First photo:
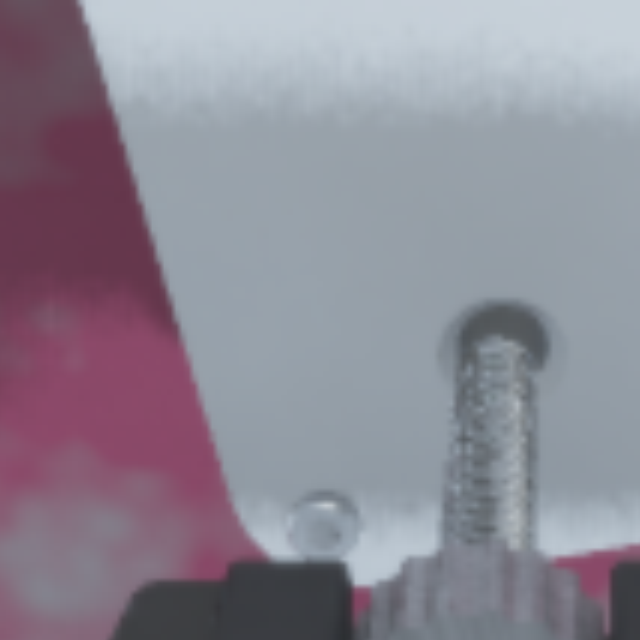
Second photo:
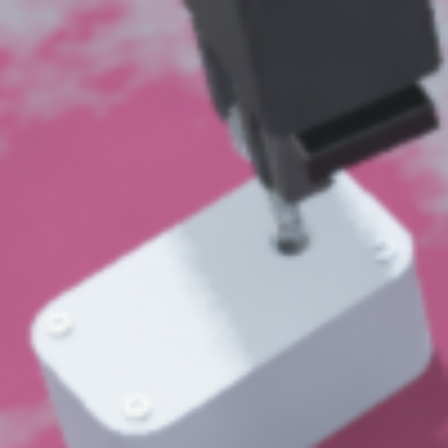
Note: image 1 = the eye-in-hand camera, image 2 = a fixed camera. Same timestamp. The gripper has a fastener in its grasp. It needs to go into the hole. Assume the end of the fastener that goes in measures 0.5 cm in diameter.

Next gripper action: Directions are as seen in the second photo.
It's lined up and straight, so push it straight in.
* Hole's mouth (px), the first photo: (502, 356)
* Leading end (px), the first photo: (496, 372)
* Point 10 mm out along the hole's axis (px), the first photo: (498, 452)
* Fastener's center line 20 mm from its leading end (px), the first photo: (484, 595)
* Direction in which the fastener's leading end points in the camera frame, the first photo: [0.00, -0.31, 0.95]
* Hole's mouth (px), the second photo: (292, 238)
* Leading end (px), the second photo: (291, 232)
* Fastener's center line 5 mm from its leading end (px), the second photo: (286, 212)
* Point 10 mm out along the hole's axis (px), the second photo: (283, 198)
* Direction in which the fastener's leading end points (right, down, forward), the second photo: [0.05, 0.73, 0.68]
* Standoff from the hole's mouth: 1.9 mm
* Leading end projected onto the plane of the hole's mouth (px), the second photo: (292, 240)
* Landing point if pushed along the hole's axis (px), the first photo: (497, 355)
